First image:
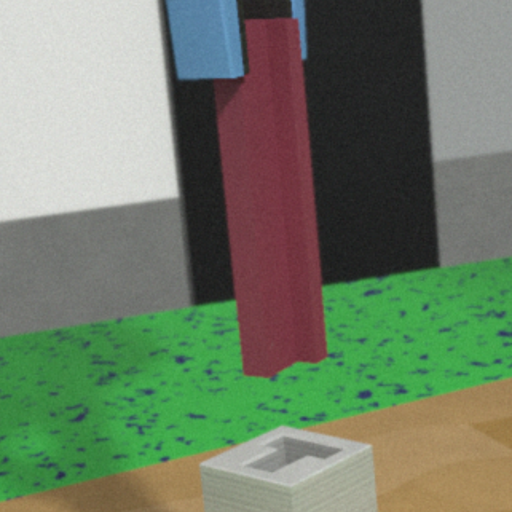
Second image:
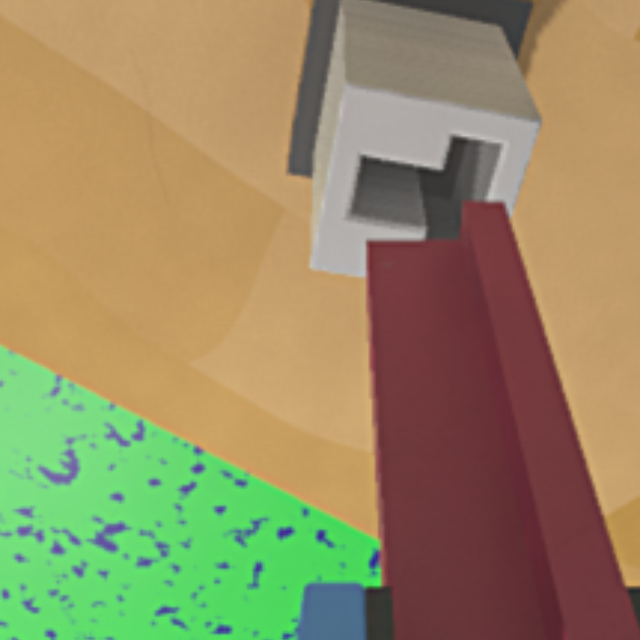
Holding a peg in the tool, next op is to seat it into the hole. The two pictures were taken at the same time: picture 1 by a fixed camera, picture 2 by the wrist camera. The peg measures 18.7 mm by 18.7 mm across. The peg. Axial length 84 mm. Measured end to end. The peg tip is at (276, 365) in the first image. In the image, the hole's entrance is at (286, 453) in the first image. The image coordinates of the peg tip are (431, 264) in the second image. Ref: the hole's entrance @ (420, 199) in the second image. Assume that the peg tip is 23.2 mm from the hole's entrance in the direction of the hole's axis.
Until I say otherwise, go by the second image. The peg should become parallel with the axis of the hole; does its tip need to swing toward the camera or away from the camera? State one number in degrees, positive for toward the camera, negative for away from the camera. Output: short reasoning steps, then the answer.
Tip at (431, 264)
50 mm back along its center line: (467, 484)
If it were straight, that would be at (467, 484)
The difference has a component of 0.0 px toward the camera
At about 7.34 px/mm, that's 0.0 / 7.34 = 0.0 mm
Its tail end leans asin(0.0 / 50) = 0° that way
So: 0
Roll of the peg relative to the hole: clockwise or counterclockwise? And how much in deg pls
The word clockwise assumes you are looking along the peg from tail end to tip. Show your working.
Across its tip, its midline runs from (366, 264) to (496, 263)
Matched to the hole, that would run from (367, 253) to (494, 275)
So it's rolled about 11° counterclockwise
So: Counterclockwise, 11 deg
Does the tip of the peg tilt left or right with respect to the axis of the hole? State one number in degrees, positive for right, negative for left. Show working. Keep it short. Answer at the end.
Tip at (431, 264)
50 mm back along its center line: (467, 484)
If it were straight, that would be at (467, 484)
The difference has a component of 0.0 px right
At about 9.65 px/mm, that's 0.0 / 9.65 = 0.0 mm
Its tail end leans asin(0.0 / 50) = 0° that way
So: 0
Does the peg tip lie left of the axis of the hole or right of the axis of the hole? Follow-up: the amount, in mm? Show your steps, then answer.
Tip at (431, 264), hole at (420, 199)
Gap along the axis ≈ 23.2 mm
Pushed straight in, it lands at (420, 197)
Its miss has a component of 0.4 px right
Scale that way ≈ 6.31 px/mm
Offset = 0.4 / 6.31 = 0.1 mm
So: Right, 0.1 mm
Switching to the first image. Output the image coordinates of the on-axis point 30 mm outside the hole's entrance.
(275, 339)
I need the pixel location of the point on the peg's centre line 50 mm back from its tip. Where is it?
(257, 166)
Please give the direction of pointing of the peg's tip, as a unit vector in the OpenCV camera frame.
[0.08, 0.97, 0.24]
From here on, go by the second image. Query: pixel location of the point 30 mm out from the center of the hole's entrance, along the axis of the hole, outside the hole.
(434, 288)
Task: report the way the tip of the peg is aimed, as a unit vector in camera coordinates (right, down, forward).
[0.01, -0.65, 0.76]
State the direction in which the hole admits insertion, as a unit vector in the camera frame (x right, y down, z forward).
[0.01, -0.65, 0.76]
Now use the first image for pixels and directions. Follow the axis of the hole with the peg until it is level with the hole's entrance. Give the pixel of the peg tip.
(284, 453)
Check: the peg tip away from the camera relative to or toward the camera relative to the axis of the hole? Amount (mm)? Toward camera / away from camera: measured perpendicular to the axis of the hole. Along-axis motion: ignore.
Away, 0.2 mm
